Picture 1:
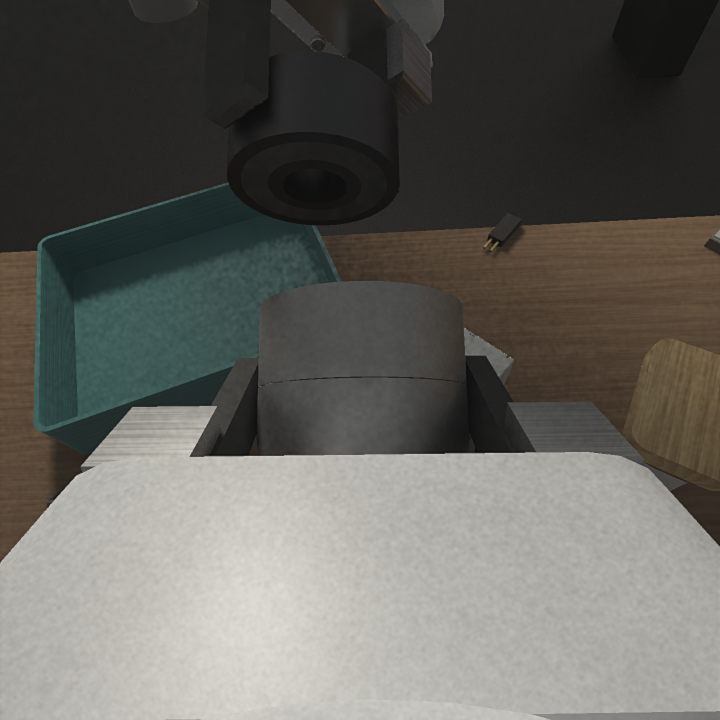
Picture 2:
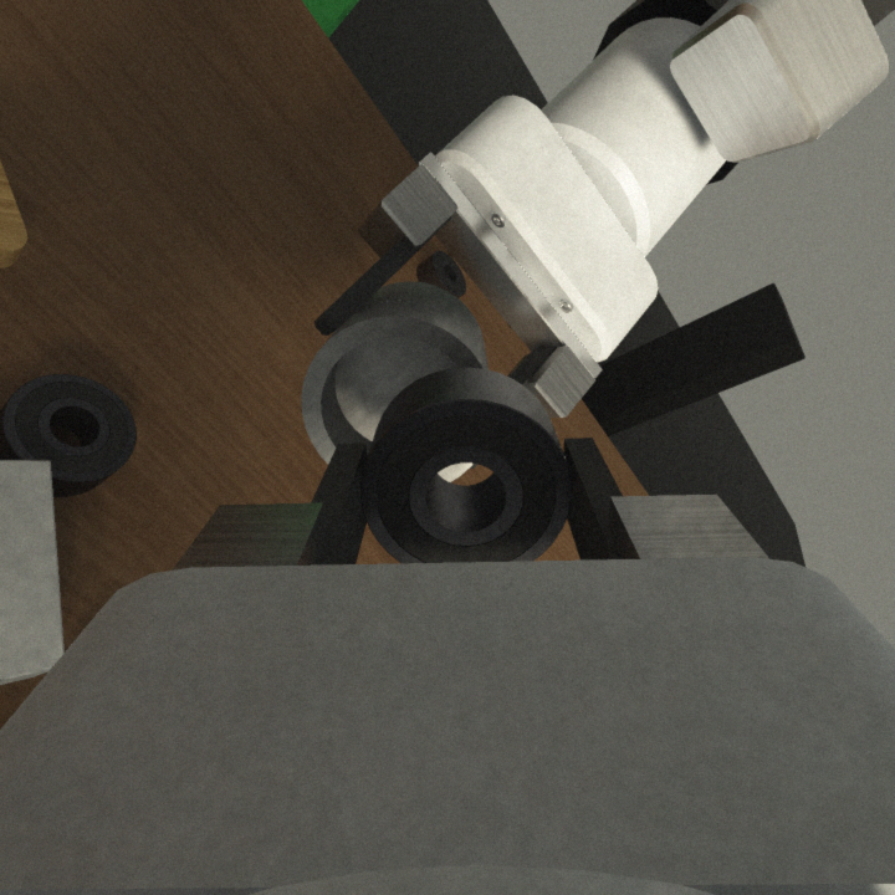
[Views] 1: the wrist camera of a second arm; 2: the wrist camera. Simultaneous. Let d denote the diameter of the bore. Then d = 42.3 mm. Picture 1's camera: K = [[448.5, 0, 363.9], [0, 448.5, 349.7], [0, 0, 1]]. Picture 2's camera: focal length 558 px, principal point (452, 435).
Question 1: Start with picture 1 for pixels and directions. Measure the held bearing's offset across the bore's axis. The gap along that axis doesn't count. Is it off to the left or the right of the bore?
left
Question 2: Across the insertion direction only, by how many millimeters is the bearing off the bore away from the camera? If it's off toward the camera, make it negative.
-13.9 mm
